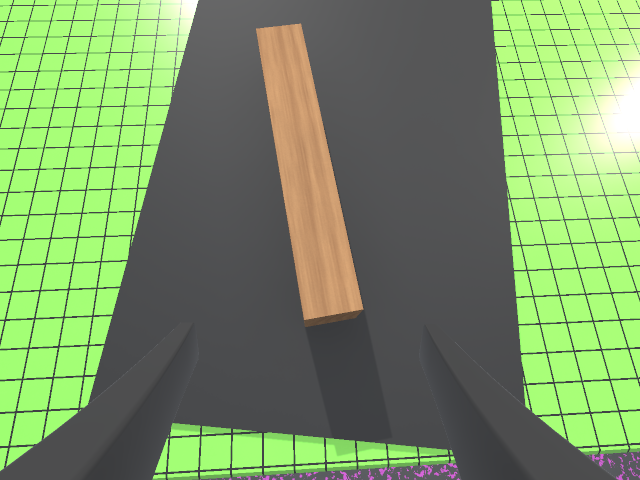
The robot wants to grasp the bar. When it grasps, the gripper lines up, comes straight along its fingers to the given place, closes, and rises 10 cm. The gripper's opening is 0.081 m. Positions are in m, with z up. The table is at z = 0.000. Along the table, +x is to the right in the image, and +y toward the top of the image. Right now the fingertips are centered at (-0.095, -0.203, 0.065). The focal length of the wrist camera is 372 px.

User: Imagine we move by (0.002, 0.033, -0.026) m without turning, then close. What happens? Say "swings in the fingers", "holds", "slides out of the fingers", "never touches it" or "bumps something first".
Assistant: never touches it

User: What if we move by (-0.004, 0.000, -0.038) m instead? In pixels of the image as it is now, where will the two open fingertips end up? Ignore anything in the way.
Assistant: (212, 346) and (388, 347)

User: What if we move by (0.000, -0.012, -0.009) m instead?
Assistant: (200, 374) and (416, 375)

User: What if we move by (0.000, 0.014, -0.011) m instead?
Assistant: (210, 304) and (410, 306)

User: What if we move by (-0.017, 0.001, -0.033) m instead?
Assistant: (181, 343) and (363, 344)
